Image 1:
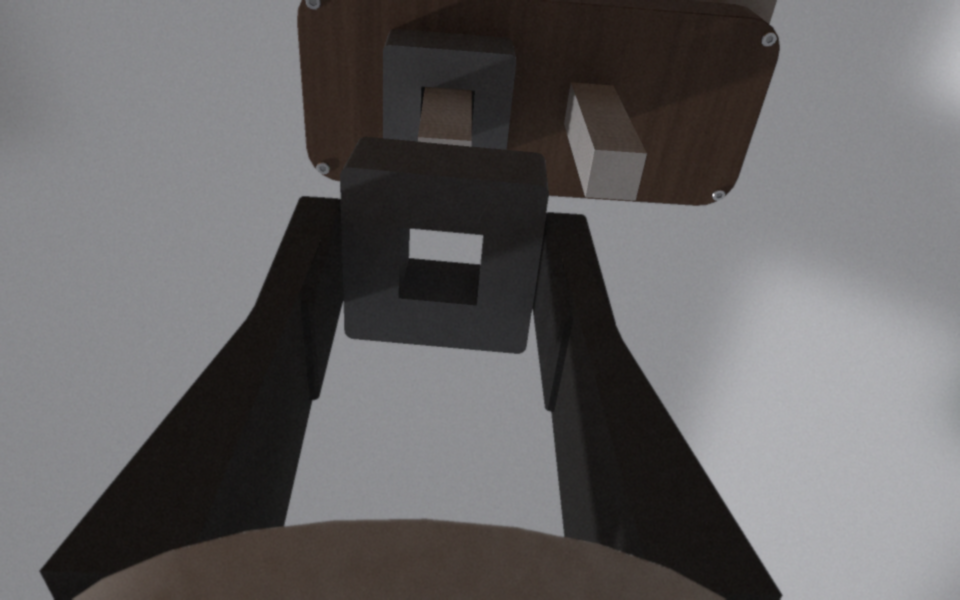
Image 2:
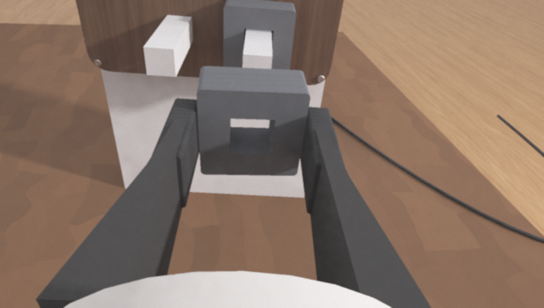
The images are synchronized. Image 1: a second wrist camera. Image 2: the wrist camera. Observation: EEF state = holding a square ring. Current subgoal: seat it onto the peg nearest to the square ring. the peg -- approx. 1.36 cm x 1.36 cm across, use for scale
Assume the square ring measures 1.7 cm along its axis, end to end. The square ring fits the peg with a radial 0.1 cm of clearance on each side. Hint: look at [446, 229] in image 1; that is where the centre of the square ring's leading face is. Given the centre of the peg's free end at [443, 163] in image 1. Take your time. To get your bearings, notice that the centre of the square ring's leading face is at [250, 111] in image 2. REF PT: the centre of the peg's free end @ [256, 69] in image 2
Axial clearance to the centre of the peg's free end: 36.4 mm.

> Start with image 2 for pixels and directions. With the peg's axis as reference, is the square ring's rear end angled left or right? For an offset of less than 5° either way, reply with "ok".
ok
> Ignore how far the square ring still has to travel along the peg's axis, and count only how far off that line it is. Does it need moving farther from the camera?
No.
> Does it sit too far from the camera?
Yes.
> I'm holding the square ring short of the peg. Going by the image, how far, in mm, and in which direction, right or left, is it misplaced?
1.6 mm, left
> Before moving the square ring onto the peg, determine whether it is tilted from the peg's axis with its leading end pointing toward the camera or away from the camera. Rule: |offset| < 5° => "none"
none
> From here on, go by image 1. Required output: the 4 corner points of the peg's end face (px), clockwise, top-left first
[417, 137], [471, 141], [467, 189], [416, 185]
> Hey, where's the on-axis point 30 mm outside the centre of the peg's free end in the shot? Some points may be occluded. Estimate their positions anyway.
[439, 222]
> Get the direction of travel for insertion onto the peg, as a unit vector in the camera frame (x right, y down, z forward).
[-0.01, -0.59, 0.80]
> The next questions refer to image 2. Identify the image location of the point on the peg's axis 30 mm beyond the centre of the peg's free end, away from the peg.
[255, 98]
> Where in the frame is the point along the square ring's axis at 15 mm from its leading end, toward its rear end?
[251, 134]
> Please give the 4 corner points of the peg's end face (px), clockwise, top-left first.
[243, 54], [272, 56], [270, 83], [242, 81]
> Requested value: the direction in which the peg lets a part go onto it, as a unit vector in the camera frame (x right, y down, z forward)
[-0.01, -0.59, 0.81]
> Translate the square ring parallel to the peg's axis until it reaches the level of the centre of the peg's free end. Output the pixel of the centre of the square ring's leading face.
[253, 73]
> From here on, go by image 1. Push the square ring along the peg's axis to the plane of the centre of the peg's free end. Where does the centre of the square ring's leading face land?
[450, 156]
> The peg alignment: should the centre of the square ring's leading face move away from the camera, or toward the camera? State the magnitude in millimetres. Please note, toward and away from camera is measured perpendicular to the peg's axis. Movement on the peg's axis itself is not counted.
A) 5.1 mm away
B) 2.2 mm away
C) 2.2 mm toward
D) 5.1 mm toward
B
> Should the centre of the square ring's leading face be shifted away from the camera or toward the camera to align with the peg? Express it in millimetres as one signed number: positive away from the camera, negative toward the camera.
+2.2
